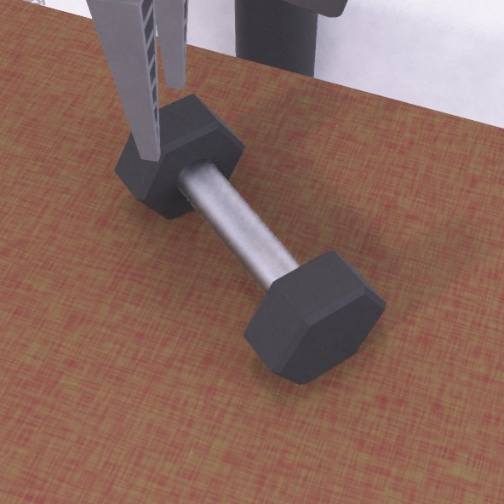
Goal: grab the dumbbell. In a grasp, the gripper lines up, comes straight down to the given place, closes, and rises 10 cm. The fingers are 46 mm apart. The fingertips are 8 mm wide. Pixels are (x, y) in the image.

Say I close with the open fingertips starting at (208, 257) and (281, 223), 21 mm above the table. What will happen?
It's held firmly, and lifts cleanly.
